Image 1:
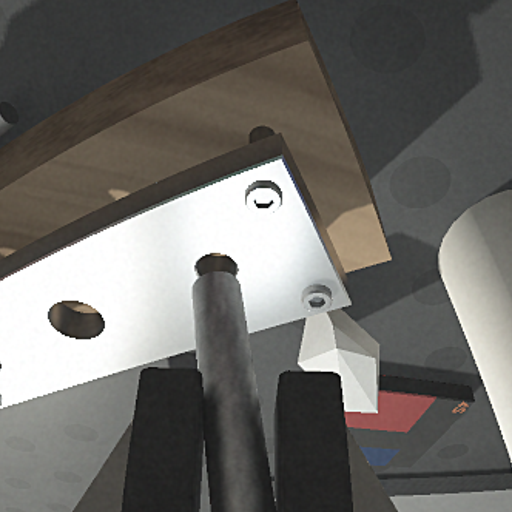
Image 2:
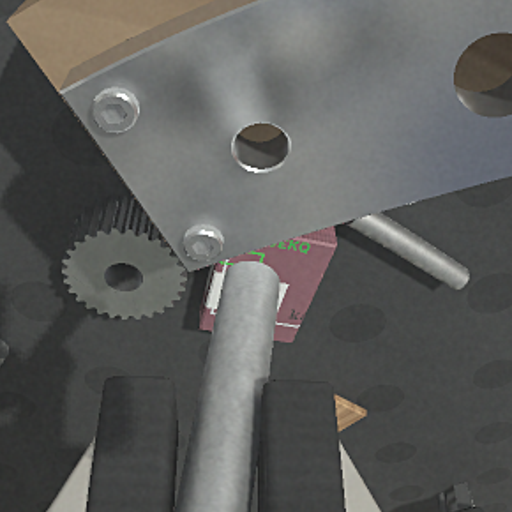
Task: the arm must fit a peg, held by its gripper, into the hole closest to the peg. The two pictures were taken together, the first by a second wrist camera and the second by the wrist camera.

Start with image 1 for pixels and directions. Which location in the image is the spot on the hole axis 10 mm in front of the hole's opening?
(213,310)

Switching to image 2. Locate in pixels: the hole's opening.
(261,147)

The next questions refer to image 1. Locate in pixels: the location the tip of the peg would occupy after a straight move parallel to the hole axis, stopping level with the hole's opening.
(221,224)

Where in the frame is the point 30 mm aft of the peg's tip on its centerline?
(239,482)

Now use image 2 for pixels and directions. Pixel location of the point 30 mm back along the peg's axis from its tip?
(214,501)

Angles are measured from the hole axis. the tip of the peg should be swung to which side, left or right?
left

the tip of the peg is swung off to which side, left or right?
right

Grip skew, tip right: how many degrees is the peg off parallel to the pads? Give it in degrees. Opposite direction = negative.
7.7

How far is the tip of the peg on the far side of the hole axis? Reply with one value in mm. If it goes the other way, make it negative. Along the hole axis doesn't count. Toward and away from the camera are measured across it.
10.2

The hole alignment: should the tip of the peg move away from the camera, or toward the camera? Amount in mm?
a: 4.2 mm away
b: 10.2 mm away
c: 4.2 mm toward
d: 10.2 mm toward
d

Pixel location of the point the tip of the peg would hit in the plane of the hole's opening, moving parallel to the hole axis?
(250,208)

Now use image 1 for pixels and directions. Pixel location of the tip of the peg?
(216,289)

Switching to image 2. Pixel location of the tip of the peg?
(251,282)

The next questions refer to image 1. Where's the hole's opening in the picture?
(216,269)

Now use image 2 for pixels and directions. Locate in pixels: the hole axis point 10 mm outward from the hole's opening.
(264,191)

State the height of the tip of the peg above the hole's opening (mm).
15.2 mm
